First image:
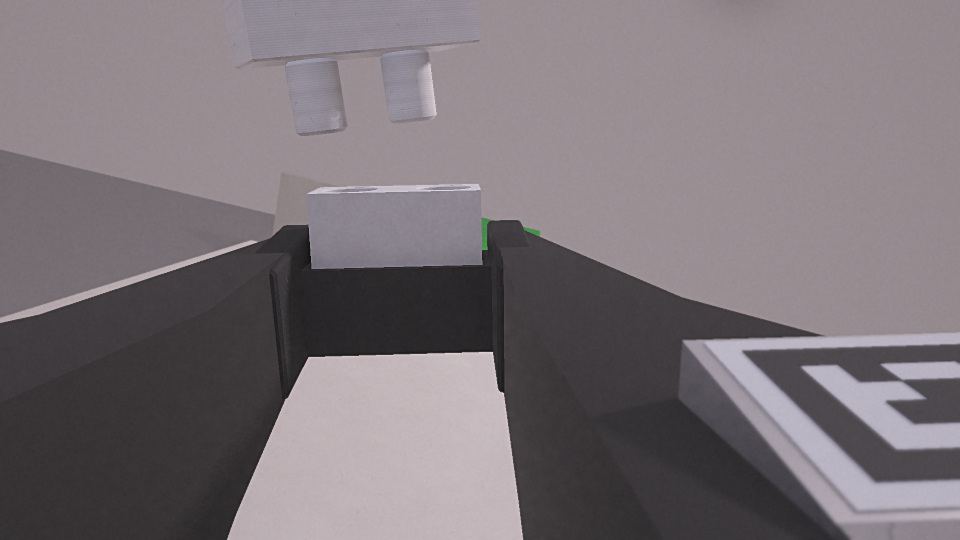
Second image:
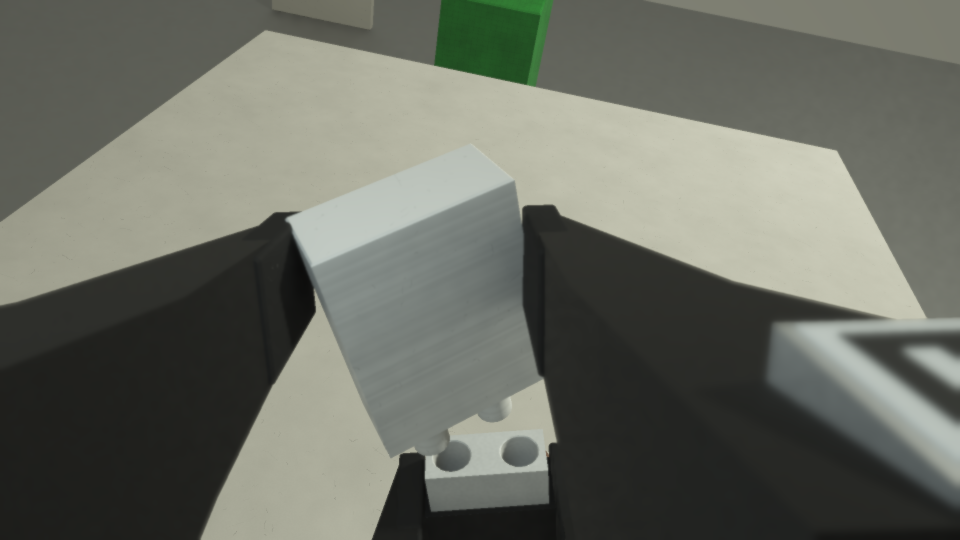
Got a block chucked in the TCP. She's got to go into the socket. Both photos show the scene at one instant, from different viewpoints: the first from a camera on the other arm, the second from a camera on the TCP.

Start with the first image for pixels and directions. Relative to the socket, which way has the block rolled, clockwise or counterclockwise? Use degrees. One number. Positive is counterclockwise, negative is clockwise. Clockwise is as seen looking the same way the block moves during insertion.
+25
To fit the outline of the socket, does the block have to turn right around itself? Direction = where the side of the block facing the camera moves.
No
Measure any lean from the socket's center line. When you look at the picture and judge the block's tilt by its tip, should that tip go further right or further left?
The tip should go further left.
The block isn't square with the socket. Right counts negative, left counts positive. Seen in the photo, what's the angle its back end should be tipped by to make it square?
-6°
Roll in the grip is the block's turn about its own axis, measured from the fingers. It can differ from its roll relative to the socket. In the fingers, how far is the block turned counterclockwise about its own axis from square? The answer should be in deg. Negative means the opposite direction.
+26
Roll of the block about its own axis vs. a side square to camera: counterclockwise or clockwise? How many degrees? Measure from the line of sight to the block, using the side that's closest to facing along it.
Counterclockwise, 18 degrees
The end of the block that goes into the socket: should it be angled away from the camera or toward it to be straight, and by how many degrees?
Toward the camera, 2°
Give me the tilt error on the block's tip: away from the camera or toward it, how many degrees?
Away from the camera, 2°
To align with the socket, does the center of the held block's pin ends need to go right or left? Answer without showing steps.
Right
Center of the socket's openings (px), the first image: (397, 188)
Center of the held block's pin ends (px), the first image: (369, 126)
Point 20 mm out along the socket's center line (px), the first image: (392, 70)
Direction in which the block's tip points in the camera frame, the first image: [0.11, 0.96, 0.26]
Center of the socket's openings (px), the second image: (485, 453)
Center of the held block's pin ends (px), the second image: (463, 425)
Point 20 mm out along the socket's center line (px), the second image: (479, 395)
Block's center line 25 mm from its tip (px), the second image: (442, 351)
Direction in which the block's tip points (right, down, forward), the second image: [0.17, 0.76, 0.62]
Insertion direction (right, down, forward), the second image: [0.07, 0.81, 0.59]
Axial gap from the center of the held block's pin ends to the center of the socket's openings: 10.7 mm
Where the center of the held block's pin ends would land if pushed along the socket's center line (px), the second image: (467, 455)
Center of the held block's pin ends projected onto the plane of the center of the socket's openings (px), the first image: (372, 189)
